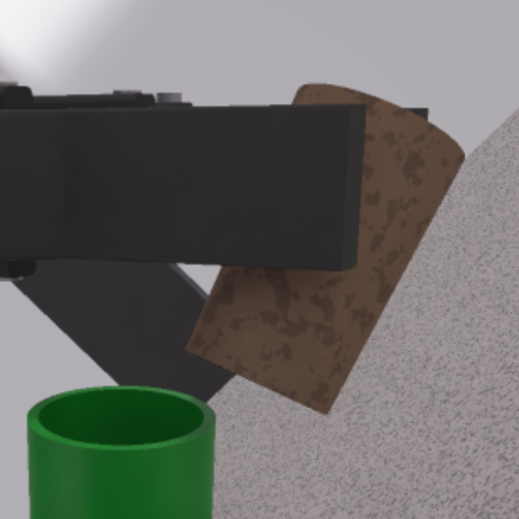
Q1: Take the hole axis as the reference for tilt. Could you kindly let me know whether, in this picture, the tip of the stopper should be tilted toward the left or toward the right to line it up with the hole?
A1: The tip should be tilted toward the right.

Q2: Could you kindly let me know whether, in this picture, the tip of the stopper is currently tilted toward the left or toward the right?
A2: The tip is tilted toward the left.

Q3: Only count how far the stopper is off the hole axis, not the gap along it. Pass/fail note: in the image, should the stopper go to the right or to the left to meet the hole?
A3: To the left

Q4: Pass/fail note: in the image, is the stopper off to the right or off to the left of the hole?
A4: Off to the right

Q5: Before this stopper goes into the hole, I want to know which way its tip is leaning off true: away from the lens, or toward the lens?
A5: Toward the lens
